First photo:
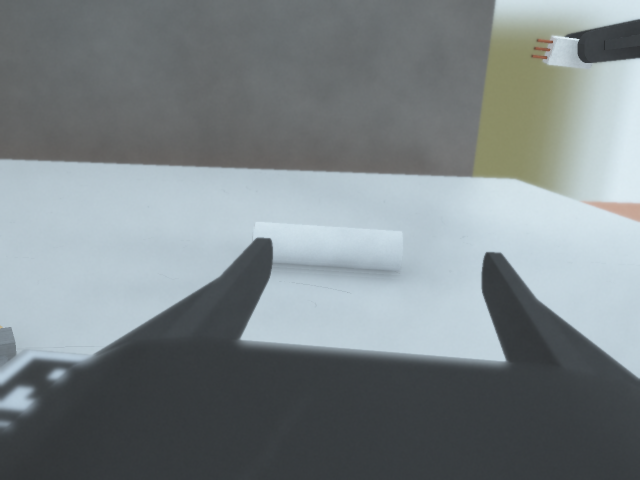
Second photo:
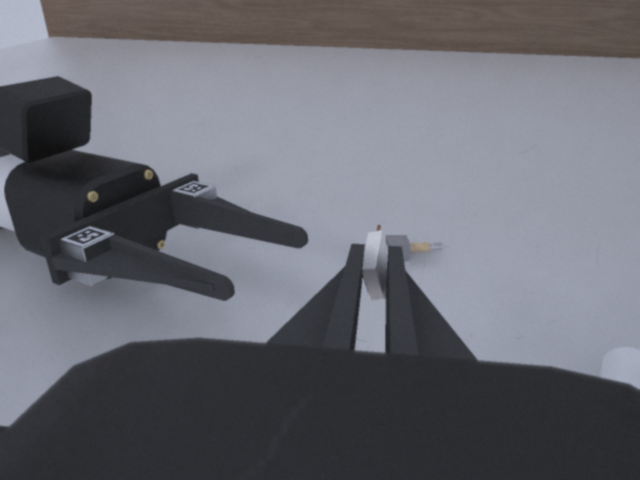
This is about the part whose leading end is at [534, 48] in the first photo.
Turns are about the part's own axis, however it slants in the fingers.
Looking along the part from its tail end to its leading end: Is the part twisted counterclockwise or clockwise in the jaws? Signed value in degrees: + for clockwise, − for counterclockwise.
-17.7

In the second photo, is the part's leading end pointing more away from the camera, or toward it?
Away

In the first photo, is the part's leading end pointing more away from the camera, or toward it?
Toward

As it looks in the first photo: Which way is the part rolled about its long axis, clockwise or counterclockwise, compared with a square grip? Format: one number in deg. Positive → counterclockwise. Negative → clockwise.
-17.7

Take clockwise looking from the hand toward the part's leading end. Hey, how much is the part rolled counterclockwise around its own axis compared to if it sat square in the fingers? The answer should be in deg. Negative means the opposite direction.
17.7

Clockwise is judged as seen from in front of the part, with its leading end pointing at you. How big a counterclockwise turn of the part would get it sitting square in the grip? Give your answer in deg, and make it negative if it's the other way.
17.7
